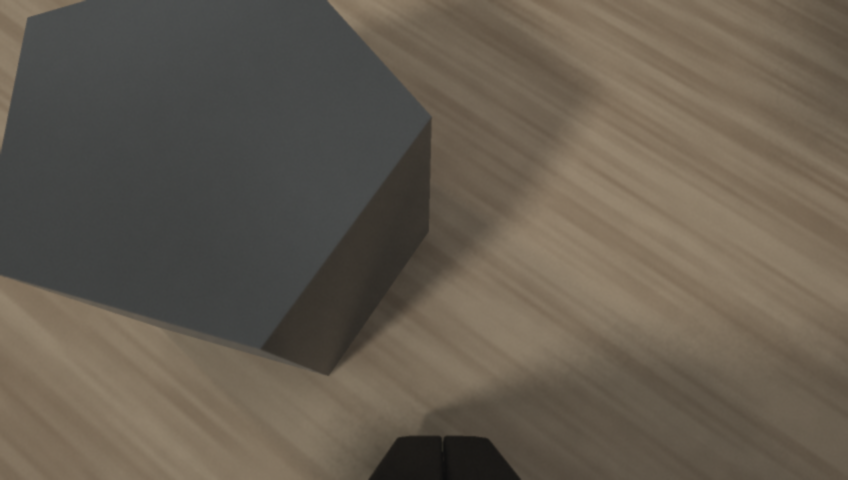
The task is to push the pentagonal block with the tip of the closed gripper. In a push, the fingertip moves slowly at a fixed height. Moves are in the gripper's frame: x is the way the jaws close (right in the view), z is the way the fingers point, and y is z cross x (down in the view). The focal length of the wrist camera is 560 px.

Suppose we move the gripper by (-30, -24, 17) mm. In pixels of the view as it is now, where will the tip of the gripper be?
(271, 265)

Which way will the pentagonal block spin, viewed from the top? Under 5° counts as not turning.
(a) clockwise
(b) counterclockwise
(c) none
a
